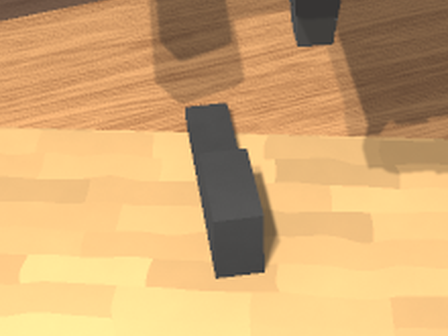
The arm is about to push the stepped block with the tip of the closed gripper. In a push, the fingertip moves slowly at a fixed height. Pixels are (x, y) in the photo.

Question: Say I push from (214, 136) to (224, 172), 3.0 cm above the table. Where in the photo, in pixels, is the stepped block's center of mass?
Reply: (226, 193)

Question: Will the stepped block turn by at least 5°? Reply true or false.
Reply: false
